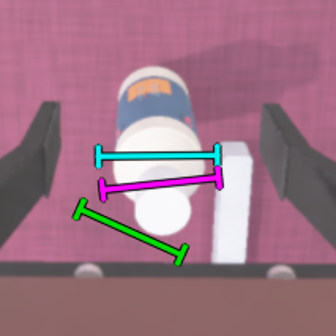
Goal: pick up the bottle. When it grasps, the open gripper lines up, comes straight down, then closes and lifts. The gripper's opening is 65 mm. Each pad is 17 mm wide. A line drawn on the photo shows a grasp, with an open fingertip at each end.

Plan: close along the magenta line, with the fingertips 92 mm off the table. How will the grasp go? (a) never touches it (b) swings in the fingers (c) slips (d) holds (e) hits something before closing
d
